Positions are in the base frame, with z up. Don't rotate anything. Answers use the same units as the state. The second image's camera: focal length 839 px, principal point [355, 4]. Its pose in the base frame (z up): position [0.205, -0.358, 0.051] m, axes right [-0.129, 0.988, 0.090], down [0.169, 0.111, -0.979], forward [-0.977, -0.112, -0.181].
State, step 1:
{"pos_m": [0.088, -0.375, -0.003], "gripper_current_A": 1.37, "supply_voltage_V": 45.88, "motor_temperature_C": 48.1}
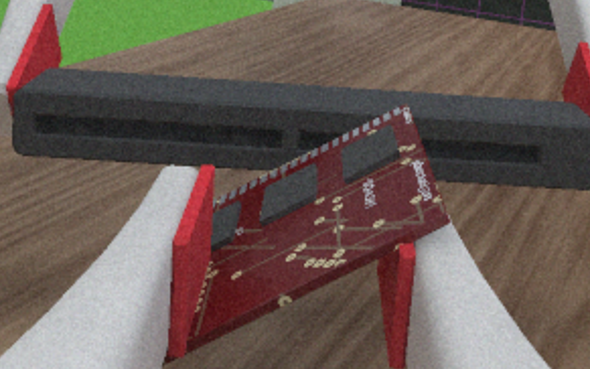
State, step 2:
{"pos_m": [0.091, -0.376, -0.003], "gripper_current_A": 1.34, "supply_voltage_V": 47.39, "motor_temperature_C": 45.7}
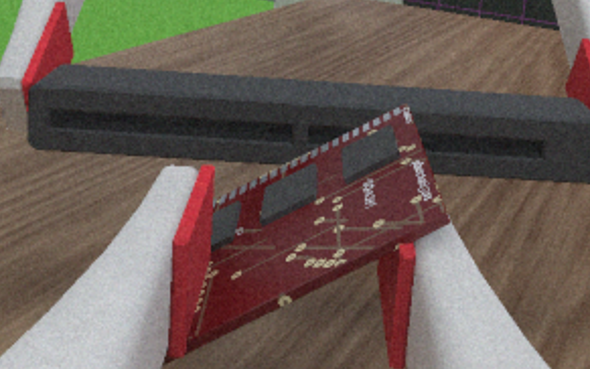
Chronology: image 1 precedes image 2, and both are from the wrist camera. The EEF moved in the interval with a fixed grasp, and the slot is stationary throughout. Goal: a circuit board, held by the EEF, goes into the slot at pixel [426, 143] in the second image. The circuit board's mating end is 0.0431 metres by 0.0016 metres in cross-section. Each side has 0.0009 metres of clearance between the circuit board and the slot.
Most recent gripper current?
1.34 A
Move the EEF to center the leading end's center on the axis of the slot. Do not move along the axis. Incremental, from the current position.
[-0.004, 0.023, 0.002]
